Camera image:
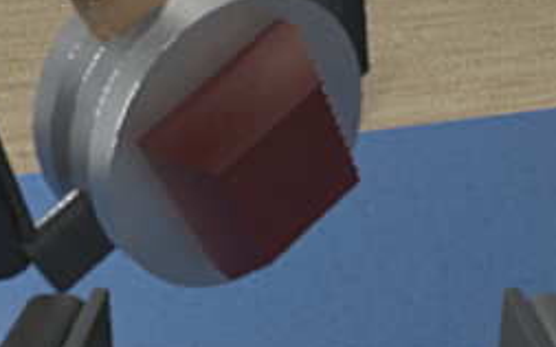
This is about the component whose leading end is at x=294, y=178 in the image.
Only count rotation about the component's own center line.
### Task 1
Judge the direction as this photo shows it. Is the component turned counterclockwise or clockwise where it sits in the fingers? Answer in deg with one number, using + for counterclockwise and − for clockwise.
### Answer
13
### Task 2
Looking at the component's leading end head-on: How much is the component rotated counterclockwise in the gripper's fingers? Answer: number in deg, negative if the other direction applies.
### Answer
13
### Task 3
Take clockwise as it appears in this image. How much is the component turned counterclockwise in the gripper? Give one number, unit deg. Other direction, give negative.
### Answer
13
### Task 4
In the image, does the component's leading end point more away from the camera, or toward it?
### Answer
toward
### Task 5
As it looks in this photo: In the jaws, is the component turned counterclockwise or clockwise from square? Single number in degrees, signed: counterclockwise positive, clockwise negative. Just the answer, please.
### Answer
13
